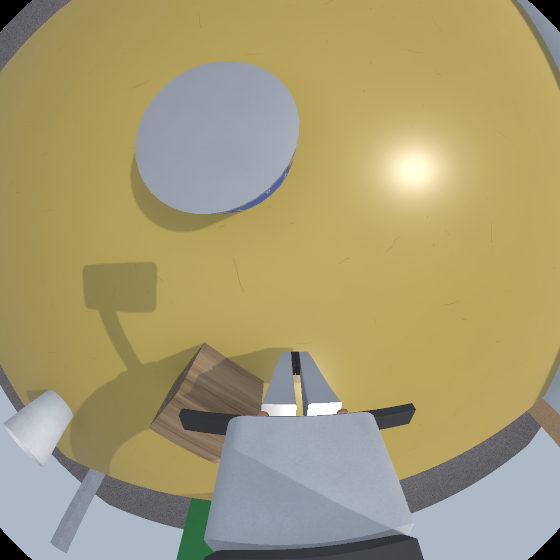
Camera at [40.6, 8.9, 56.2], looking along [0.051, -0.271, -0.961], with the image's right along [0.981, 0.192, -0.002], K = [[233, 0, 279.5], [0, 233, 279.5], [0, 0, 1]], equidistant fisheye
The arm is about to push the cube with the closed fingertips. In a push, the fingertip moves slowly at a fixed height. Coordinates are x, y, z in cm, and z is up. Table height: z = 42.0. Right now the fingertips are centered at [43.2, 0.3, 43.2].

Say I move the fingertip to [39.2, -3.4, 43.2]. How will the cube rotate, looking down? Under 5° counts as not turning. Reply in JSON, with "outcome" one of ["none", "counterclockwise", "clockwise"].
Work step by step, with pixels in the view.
The push goes from [294, 355] to [230, 385].
In the view, it goes mostly left.
The center of mass is at [208, 405]. Projected to the push's height, it's at [213, 391].
The push's line passes through the center of mass.
Pushing left, through the center of mass, slides it with almost no turn.
Answer: {"outcome": "none"}

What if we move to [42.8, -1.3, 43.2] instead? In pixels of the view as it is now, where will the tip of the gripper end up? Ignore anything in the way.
[283, 372]

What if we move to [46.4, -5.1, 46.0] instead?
[322, 439]

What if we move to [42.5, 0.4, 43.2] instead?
[284, 353]

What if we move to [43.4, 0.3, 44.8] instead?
[297, 370]
